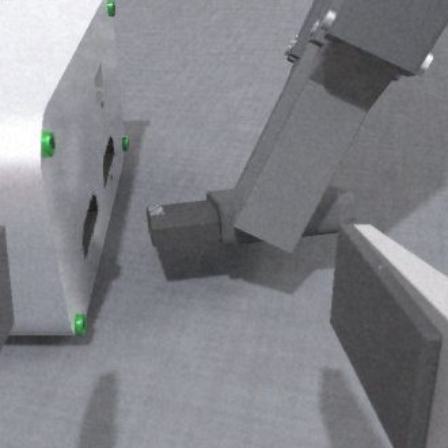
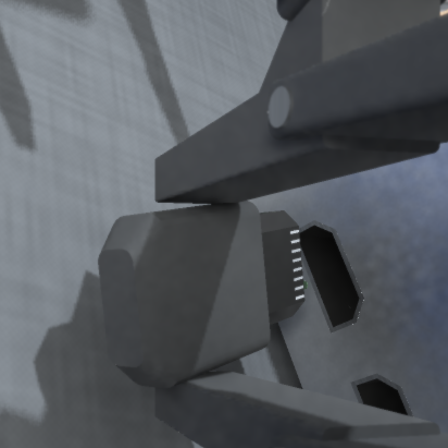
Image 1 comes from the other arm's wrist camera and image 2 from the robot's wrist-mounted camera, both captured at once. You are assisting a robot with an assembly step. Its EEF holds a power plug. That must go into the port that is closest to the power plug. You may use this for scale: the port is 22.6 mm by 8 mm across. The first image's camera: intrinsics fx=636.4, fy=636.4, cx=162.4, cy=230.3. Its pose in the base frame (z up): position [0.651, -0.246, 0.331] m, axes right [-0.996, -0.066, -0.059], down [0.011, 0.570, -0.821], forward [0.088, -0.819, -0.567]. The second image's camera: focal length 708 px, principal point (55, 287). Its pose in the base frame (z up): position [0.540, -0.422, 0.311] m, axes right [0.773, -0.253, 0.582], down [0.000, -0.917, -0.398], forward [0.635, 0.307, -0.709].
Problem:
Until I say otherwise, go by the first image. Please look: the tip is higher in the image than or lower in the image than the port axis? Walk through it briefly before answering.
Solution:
Tip at (149, 224), port at (90, 222)
Gap along the axis ≈ 16.1 mm
Pushed straight in, it lands at (89, 225)
Its miss has a component of 3.5 px toward the bottom of the picture
Scale that way ≈ 3.74 px/mm
Offset = 3.5 / 3.74 = 0.9 mm
=> lower

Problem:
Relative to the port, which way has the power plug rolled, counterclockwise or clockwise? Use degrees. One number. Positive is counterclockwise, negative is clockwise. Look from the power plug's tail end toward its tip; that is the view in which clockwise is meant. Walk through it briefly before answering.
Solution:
Across its tip, its midline runs from (147, 211) to (150, 238)
Matched to the port, that would run from (147, 213) to (150, 236)
So it's rolled about 23° clockwise
=> -23

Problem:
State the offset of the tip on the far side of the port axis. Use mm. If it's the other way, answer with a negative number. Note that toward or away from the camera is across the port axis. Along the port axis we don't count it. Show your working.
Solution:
The first image: tip at (149, 224), port at (90, 222)
The second image: tip at (285, 263), port at (329, 272)
Let g be the gap along the axis, d the offset away from the first image's camera, and s the offset downward in the first image
s ≈ 0.9 mm
In the first image it looks 15.4 mm out along the axis: 0.98 g + 0.2 d = 15.4
In the second image it looks -1.6 mm across the axis (down is positive): 0.99 d - 0.14 s = -1.6
Solving: g = 16.0 mm, d = -1.5 mm
=> -1.5

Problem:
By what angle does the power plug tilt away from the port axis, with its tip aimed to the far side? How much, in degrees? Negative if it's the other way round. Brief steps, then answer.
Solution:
If it were straight, the power plug would be seen about 84° from end-on
It's seen about 92° from end-on
Its tail end leans 92 - 84 = 8° to the far side, so its tip points to the near side
=> -8
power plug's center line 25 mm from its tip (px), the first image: (242, 214)
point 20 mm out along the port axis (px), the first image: (164, 221)
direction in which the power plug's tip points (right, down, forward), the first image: [-0.99, 0.11, -0.05]
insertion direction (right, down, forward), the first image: [-1.00, 0.01, 0.09]
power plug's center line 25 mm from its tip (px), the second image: (218, 282)
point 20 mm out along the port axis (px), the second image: (277, 271)
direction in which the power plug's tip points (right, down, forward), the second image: [0.71, -0.16, 0.68]
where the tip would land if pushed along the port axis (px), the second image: (326, 265)

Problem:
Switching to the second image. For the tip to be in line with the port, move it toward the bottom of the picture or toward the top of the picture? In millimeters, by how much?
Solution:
1.6 mm down

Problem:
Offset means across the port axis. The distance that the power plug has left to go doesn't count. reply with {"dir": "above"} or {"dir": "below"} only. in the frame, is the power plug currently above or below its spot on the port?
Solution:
{"dir": "above"}
